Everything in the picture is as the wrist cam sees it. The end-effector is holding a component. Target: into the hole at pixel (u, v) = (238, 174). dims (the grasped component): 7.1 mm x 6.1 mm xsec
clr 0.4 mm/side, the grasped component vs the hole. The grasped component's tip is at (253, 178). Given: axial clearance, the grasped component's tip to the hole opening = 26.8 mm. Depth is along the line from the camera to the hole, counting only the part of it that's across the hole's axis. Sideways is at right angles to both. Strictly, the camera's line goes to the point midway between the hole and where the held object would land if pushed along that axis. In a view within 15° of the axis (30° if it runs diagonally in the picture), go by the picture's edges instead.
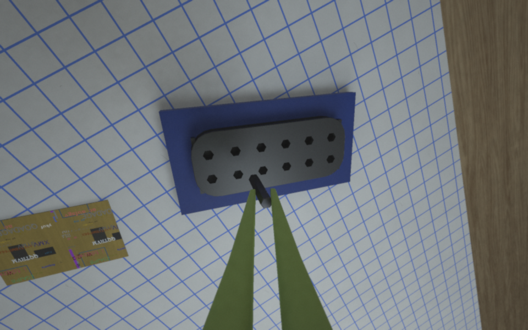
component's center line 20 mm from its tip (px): (260, 191)
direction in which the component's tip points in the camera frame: [-0.24, -0.33, 0.91]
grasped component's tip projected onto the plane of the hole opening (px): (245, 165)
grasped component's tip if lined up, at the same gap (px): (245, 188)
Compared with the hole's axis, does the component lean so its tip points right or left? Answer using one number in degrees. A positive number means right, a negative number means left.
2
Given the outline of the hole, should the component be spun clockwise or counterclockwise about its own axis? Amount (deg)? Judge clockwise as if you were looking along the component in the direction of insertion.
Unclear from this view: somewhere between 2° clockwise and 25° counterclockwise. A closer look or another angle would help.
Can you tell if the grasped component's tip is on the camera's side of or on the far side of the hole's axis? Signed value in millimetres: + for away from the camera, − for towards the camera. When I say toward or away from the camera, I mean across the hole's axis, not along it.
-3
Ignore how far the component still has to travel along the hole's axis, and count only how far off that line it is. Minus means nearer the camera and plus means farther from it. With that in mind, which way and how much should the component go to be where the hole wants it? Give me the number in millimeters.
+3 mm
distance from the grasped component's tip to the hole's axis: 9 mm
